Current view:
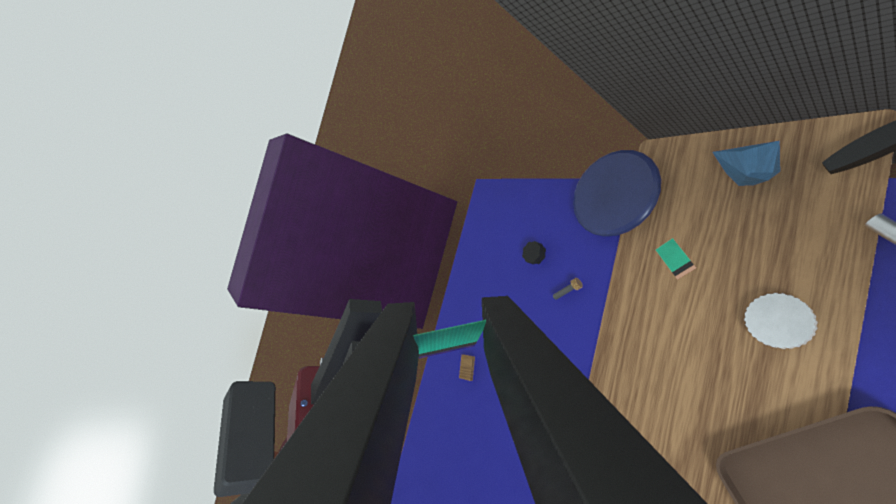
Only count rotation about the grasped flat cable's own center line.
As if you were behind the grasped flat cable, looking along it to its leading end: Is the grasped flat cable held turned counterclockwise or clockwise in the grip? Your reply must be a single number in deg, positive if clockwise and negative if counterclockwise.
-9
